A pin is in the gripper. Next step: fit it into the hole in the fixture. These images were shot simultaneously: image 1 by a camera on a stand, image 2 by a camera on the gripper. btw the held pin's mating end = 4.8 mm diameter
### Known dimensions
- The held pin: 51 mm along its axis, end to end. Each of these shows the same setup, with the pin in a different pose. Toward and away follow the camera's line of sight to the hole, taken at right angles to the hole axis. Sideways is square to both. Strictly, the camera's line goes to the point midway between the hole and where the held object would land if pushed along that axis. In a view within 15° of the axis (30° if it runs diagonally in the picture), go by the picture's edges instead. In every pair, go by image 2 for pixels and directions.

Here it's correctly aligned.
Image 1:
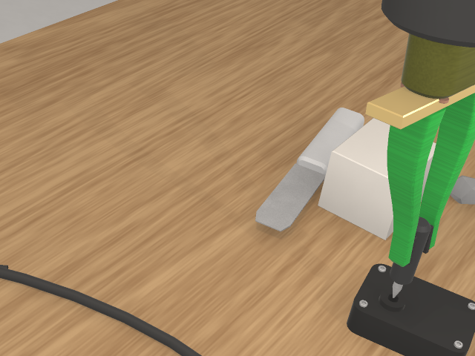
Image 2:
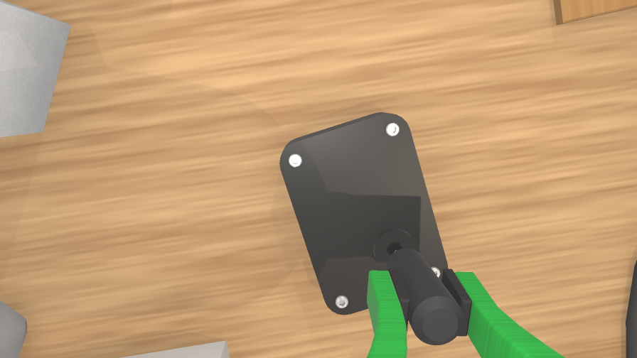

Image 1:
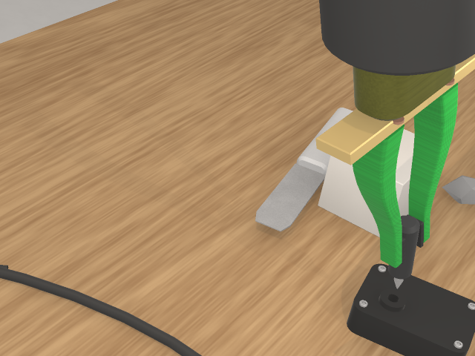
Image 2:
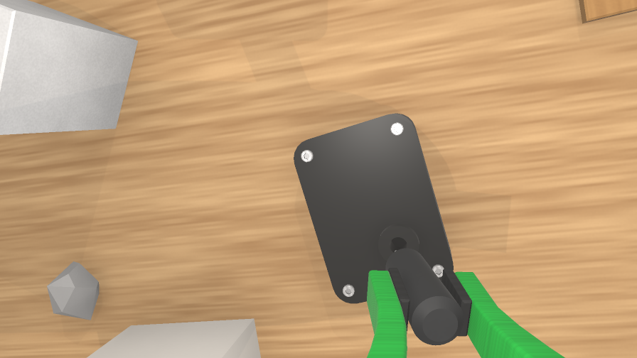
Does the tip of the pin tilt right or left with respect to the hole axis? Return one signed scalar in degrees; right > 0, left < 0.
-14
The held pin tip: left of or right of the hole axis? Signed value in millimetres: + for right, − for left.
0
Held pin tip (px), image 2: [395, 251]
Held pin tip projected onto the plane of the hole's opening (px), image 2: [396, 245]

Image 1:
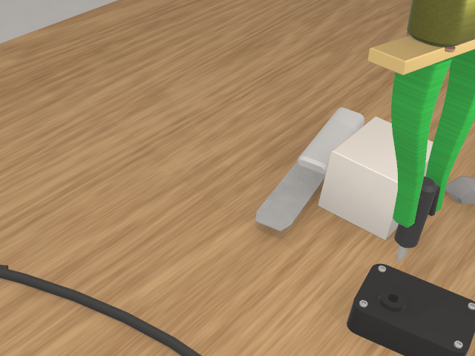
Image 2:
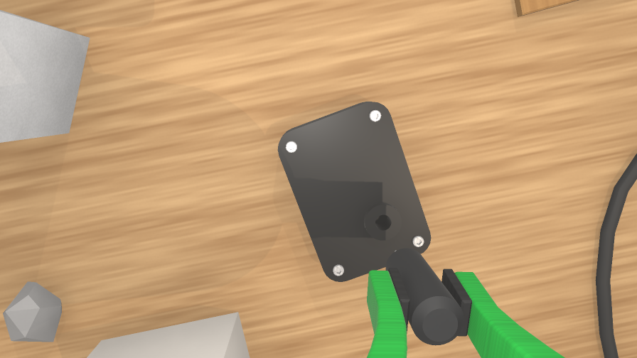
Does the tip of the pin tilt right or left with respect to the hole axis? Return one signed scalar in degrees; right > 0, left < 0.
0
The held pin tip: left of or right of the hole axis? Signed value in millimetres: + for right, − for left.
0
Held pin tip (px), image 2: [395, 251]
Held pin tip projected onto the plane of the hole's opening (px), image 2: [384, 232]

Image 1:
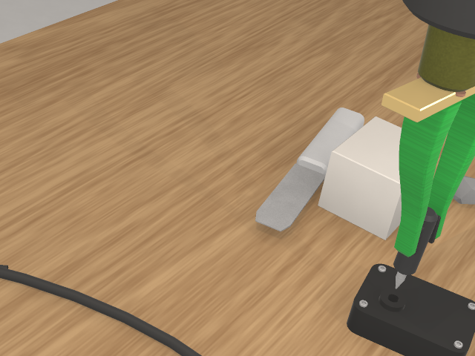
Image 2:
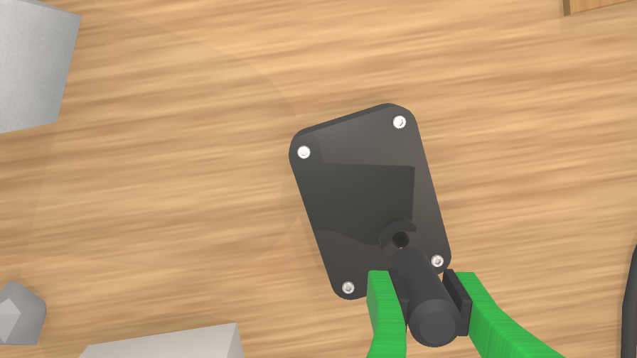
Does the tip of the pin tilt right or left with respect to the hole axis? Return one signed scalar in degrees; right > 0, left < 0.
1
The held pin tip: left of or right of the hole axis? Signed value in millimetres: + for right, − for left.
-1
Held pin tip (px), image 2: [401, 248]
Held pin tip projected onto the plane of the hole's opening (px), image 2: [397, 242]

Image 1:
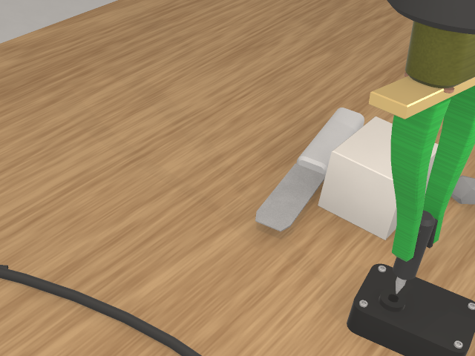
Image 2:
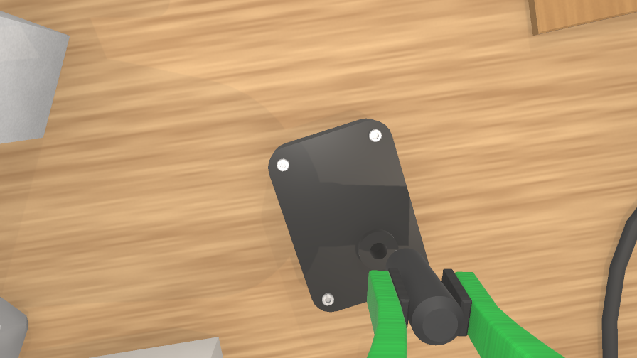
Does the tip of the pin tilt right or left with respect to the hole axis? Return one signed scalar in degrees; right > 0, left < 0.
0
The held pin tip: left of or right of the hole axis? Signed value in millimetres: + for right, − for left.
5
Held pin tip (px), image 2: [395, 251]
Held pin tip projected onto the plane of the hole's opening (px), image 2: [391, 244]

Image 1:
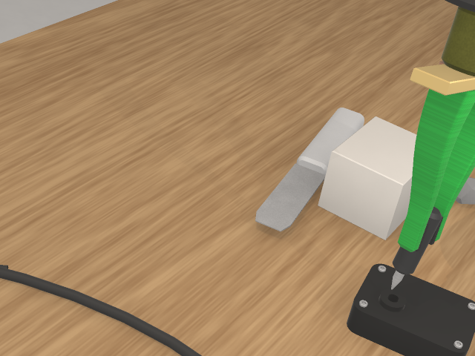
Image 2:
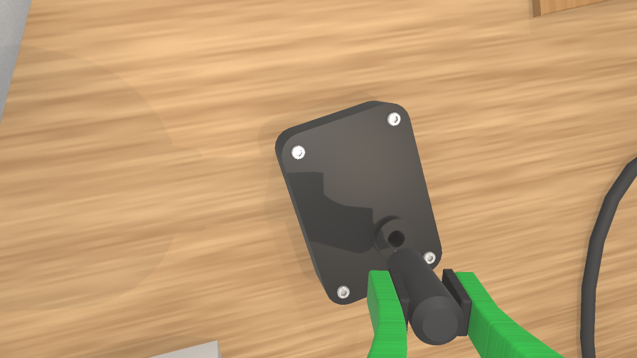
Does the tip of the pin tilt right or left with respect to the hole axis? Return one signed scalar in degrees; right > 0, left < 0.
11
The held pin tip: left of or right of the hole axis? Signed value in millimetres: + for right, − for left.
-1
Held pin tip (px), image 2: [395, 251]
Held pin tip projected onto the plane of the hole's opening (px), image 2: [392, 247]
